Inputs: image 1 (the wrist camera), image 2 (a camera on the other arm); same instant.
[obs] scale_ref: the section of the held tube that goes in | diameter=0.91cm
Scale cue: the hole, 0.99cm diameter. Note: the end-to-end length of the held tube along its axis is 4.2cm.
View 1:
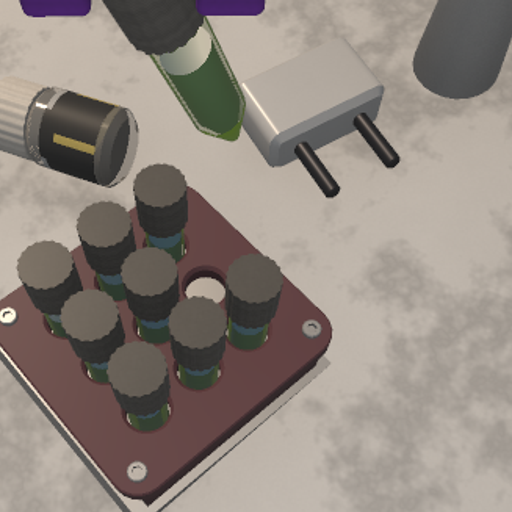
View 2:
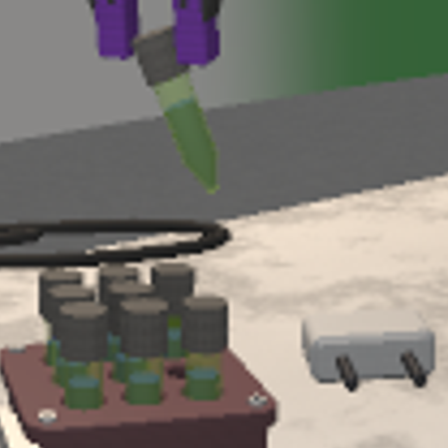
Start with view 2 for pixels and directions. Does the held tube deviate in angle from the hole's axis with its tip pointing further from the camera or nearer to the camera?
Further

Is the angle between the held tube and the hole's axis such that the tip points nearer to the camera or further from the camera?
Further

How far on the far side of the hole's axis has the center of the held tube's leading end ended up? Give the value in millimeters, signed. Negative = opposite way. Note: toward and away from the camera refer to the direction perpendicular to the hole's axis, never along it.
0.6

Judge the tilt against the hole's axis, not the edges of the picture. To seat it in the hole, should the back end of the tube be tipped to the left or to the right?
right
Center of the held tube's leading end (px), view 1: x=233, y=135
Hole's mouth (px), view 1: x=205, y=286
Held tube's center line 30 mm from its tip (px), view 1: x=166, y=16
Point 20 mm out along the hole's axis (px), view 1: x=205, y=239
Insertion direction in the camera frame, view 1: [0.01, 0.38, 0.93]
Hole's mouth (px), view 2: x=186, y=371
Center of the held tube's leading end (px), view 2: x=212, y=190
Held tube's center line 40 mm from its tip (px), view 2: x=154, y=39
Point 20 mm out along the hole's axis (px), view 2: x=188, y=296
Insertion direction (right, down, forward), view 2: [-0.01, 0.95, 0.32]
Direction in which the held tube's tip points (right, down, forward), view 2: [0.36, 0.88, 0.30]
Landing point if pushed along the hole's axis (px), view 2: x=207, y=370
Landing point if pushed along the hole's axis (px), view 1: x=225, y=276

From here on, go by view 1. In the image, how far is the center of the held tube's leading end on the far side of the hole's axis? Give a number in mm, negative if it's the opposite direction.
2.9

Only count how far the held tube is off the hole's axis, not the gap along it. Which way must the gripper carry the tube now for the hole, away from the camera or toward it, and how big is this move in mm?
Toward the camera, 2.9 mm.

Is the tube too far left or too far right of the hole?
right

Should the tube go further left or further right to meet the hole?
left
